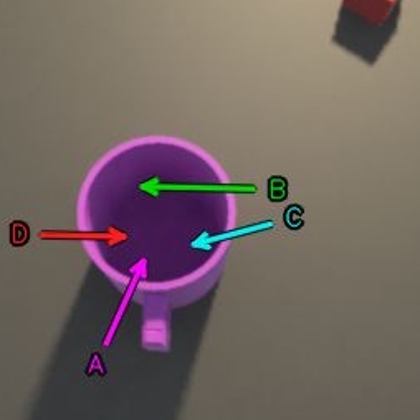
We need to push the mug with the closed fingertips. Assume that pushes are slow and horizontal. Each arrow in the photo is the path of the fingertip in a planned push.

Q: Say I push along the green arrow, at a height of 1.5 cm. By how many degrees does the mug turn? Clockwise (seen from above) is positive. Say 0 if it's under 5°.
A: -43
